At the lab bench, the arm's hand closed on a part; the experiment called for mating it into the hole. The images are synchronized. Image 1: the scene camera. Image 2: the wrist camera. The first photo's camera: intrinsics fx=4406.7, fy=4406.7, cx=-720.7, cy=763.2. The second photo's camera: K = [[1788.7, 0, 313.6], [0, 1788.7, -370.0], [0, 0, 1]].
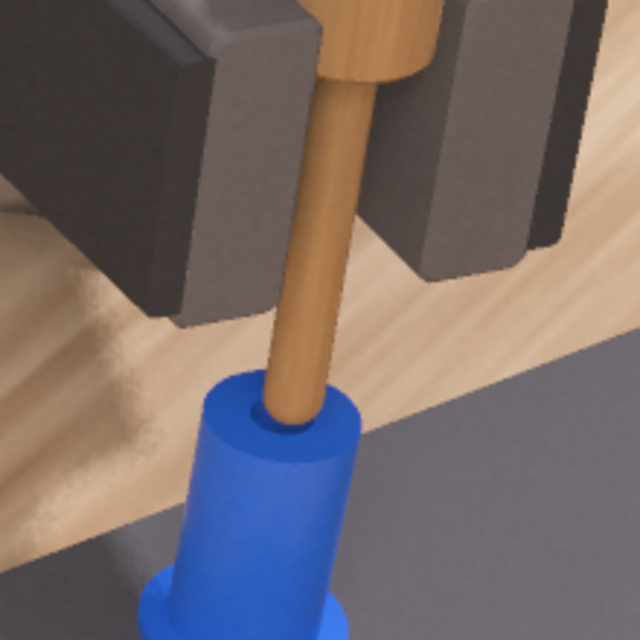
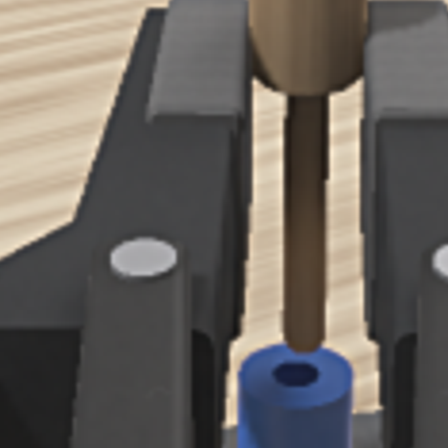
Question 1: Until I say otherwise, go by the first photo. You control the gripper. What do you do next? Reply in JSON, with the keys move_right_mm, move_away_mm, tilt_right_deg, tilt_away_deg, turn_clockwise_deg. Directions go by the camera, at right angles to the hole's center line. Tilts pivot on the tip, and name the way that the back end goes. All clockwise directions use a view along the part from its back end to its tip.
{"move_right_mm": -0.6, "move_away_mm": 2.1, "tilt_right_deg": 2, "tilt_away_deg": -3, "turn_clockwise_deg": 0}
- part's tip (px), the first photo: (289, 419)
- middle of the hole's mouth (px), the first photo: (282, 415)
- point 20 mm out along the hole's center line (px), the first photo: (328, 176)
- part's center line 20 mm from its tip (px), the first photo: (330, 168)
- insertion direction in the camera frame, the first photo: [-0.01, 0.76, 0.65]
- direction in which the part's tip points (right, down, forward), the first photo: [0.00, 0.79, 0.61]
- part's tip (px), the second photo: (303, 350)
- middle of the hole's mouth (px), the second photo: (296, 374)
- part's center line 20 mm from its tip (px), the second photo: (306, 161)
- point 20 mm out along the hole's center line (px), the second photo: (300, 177)
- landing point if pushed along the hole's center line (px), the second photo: (303, 362)
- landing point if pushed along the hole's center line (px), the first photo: (287, 434)
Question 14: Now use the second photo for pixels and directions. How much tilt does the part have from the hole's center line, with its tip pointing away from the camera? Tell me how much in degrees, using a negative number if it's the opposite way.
4
